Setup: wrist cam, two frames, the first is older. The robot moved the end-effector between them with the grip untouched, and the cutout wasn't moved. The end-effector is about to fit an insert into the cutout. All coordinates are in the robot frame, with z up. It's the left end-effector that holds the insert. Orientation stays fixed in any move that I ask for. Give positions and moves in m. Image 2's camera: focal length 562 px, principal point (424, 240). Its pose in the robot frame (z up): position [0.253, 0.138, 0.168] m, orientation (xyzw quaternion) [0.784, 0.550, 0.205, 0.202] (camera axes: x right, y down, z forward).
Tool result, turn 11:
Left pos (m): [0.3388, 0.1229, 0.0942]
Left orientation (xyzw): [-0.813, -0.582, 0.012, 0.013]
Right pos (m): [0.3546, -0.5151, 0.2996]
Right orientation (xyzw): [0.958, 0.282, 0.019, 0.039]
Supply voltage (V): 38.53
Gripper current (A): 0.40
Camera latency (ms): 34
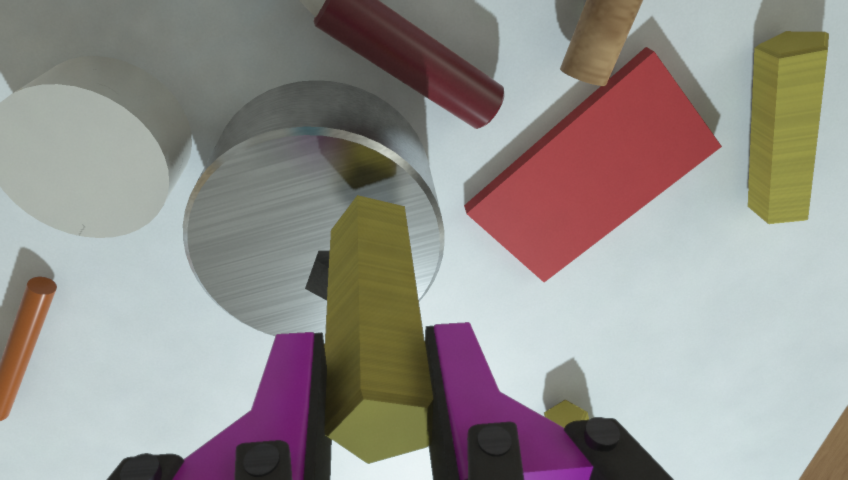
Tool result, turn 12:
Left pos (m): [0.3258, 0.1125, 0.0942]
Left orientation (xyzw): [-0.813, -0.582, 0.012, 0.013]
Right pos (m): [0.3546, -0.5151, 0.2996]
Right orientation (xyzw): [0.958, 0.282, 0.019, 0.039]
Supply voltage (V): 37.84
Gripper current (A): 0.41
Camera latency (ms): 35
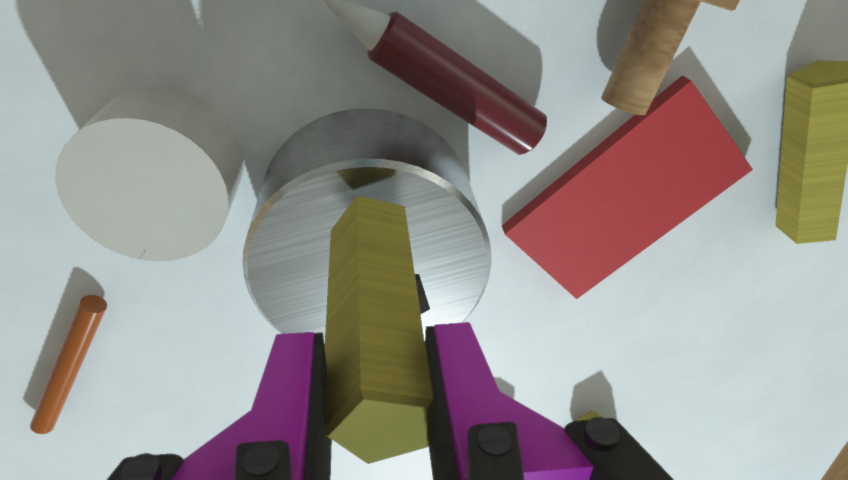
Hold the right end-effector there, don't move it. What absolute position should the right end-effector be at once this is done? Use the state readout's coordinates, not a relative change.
[0.3546, -0.5151, 0.2996]
